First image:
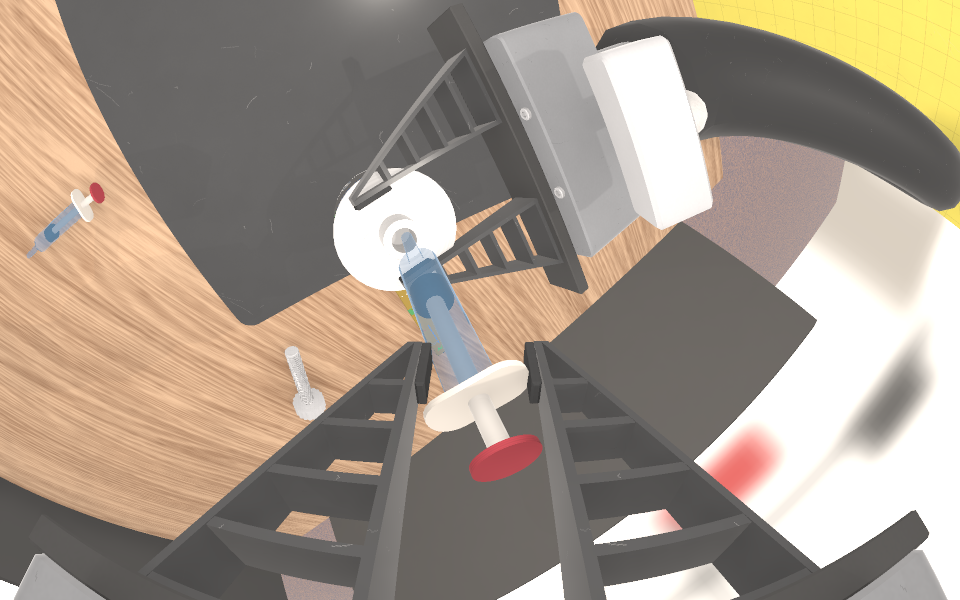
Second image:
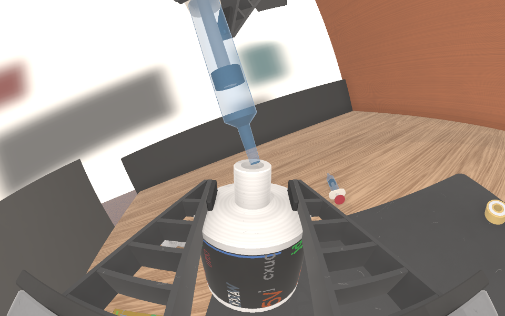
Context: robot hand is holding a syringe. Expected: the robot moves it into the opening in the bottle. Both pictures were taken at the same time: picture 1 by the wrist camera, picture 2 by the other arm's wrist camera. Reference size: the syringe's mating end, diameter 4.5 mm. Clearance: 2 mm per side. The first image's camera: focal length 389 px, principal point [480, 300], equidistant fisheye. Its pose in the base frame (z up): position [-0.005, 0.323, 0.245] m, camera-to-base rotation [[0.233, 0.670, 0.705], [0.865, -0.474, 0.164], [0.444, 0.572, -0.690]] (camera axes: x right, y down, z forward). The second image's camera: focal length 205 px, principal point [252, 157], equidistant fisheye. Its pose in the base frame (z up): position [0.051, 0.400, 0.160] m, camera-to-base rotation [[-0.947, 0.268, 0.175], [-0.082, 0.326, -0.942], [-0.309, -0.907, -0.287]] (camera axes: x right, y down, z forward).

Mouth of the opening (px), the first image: [404, 240]
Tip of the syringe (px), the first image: [406, 236]
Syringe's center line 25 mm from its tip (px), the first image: [425, 281]
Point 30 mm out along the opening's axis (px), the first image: [424, 263]
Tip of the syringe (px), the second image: [255, 162]
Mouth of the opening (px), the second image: [252, 164]
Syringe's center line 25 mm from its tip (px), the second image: [233, 95]
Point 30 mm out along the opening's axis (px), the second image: [252, 79]
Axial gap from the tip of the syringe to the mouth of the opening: 1.2 mm
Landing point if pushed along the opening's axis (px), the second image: [255, 166]
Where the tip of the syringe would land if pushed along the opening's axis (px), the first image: [405, 236]

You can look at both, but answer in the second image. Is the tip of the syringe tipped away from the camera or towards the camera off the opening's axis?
Towards

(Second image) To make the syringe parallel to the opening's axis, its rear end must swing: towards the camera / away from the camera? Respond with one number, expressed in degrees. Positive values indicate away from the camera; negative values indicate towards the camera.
-7

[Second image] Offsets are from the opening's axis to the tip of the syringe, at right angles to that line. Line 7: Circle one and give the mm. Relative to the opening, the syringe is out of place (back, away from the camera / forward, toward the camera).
Forward, toward the camera, 1.1 mm

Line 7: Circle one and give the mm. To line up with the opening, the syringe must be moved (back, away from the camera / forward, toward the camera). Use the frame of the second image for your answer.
Back, away from the camera, 1.1 mm

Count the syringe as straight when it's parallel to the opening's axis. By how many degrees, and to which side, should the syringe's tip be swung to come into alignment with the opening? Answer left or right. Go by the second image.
18 degrees, left

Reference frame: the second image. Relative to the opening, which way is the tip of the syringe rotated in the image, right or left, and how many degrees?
Right, 18 degrees
